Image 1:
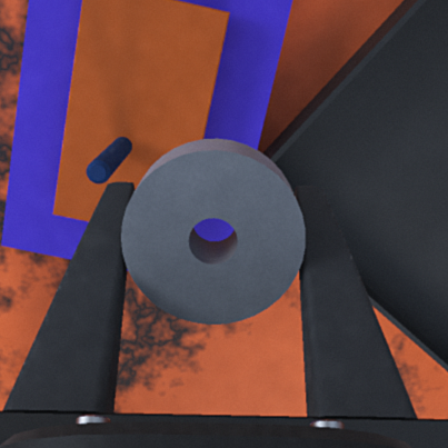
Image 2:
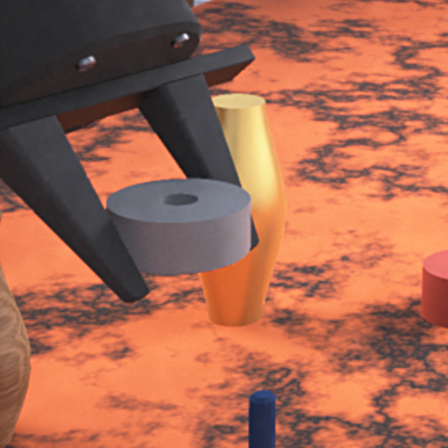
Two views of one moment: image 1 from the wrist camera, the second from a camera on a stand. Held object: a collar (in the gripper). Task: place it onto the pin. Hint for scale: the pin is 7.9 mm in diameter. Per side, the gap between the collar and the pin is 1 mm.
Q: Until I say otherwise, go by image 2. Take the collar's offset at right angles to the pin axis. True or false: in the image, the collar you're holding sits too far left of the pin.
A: True
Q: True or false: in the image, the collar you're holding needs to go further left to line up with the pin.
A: False
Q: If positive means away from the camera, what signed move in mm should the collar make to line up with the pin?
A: +30.3 mm
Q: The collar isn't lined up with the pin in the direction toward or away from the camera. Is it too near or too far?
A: Too near
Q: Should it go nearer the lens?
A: No
